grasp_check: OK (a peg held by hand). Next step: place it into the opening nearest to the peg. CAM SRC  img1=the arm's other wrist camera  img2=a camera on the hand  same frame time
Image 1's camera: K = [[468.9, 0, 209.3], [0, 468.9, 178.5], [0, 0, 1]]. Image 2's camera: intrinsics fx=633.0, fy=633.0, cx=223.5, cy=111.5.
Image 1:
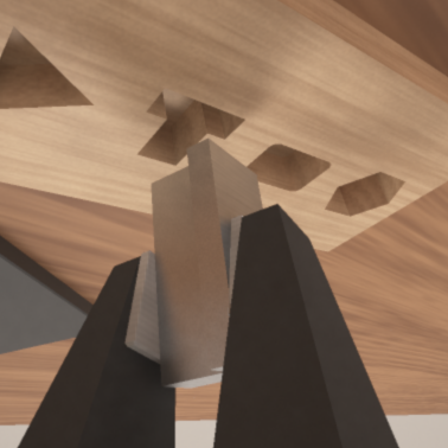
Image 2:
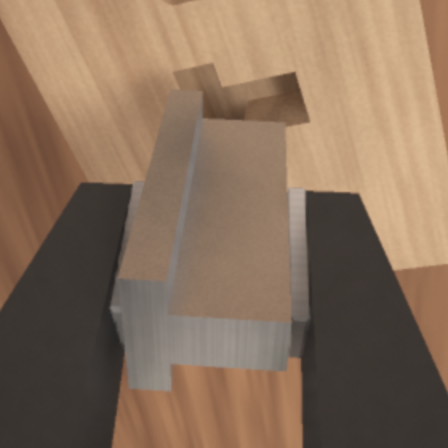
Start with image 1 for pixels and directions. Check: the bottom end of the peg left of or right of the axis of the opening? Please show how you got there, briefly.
Tip at (197, 174), opening at (180, 134)
Gap along the axis ≈ 11.6 mm
Pushed straight in, it lands at (190, 132)
Its miss has a component of 9.5 px right
Scale that way ≈ 4.5 px/mm
Offset = 9.5 / 4.5 = 2.1 mm
So: right
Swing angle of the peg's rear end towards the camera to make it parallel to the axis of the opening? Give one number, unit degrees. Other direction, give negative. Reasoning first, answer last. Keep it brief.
If it were straight, the peg would be seen about 55° from end-on
It's seen about 59° from end-on
Its rear end leans 59 - 55 = 4° farther from the camera, so its tip points closer to the camera
So: 4
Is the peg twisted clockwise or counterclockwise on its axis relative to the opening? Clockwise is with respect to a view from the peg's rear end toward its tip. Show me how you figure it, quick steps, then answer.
Across its tip, its midline runs from (163, 190) to (234, 157)
Matched to the opening, that would run from (173, 194) to (224, 152)
So it's rolled about 19° clockwise
So: clockwise
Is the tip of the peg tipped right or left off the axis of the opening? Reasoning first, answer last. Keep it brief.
Tip at (197, 174)
30 mm back along its center line: (213, 319)
If it were straight, that would be at (221, 315)
The difference has a component of 8.6 px left
At about 5.73 px/mm, that's 8.6 / 5.73 = 1.5 mm
Its rear end leans asin(1.5 / 30) = 3° that way, so its tip points right
So: right
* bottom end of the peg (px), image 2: (227, 140)
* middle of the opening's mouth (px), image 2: (246, 109)
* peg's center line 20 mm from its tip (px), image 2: (218, 223)
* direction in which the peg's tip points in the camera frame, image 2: [0.07, -0.52, 0.85]
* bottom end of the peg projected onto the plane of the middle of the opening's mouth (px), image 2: (236, 103)
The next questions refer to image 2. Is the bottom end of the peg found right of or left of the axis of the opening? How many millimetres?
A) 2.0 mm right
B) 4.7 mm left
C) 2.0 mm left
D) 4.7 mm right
C
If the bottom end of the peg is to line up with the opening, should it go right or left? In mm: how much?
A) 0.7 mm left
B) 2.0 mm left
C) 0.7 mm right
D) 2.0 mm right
D
